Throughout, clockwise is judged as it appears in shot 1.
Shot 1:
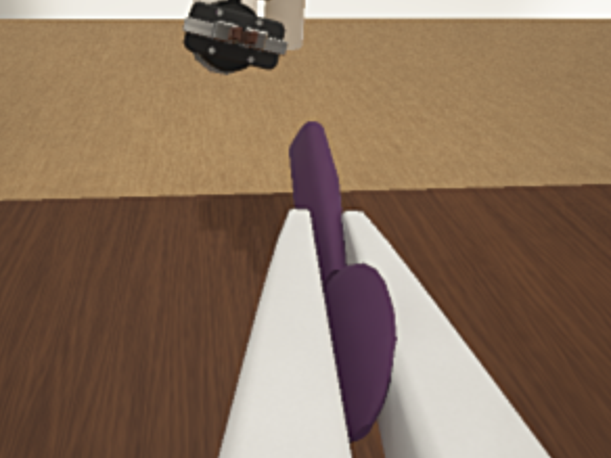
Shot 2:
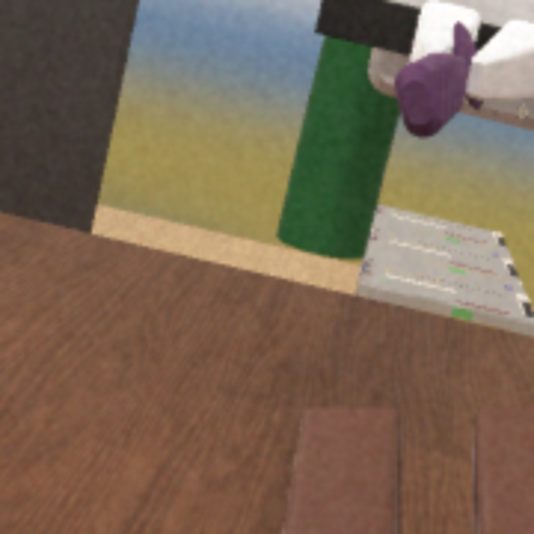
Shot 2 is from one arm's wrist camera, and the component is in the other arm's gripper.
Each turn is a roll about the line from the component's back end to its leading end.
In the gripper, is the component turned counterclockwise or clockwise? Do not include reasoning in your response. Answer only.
Clockwise
